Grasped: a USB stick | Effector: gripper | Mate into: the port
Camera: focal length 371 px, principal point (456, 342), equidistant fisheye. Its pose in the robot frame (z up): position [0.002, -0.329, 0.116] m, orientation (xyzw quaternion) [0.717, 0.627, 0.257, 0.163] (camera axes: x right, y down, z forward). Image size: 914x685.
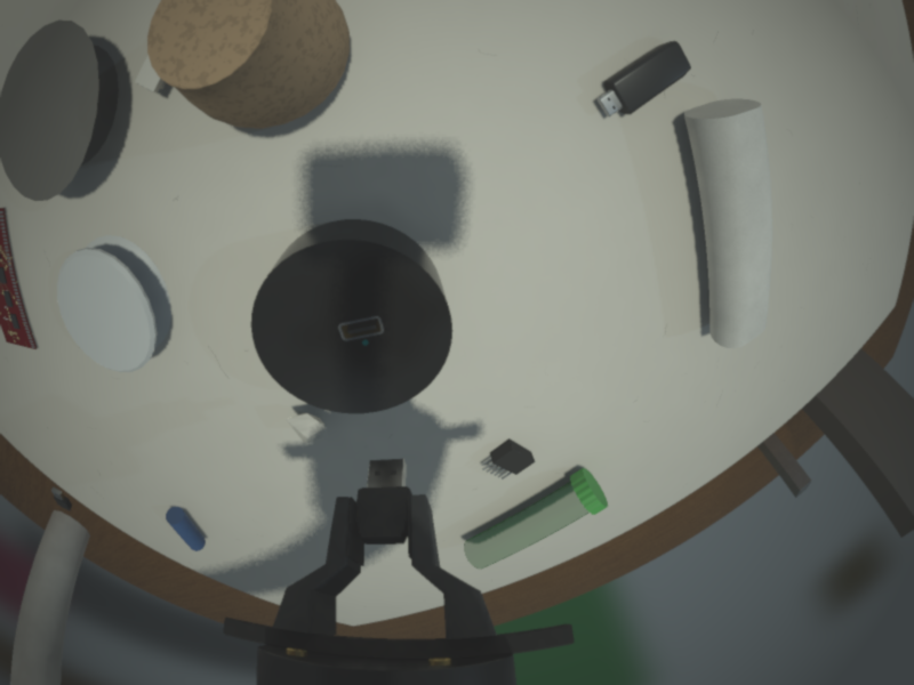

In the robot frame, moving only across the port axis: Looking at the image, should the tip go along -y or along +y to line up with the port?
-y
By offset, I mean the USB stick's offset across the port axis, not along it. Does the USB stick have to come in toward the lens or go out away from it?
in
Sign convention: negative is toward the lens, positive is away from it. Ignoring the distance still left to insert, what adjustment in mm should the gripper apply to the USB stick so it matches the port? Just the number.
-37.3
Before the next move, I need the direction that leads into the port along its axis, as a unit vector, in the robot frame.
[0.00, 0.00, -1.00]
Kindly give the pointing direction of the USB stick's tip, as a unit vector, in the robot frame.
[-0.04, 0.11, -0.99]
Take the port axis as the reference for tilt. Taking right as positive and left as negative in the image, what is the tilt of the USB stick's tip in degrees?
6°
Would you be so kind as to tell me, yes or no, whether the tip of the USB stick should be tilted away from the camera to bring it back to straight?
Yes
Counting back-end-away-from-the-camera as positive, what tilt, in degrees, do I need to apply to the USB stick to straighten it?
-4 degrees
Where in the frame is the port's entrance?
(361, 328)
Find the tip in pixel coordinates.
(388, 462)
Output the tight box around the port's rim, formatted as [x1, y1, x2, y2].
[340, 318, 381, 339]
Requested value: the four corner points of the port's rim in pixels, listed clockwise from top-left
(340, 325), (378, 318), (381, 331), (344, 339)
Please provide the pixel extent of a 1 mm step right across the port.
3.0
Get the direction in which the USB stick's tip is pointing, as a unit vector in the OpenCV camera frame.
[-0.05, -0.60, 0.80]
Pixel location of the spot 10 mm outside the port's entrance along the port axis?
(359, 346)
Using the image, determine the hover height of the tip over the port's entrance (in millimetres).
25.1
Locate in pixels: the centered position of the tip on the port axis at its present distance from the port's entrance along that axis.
(356, 377)
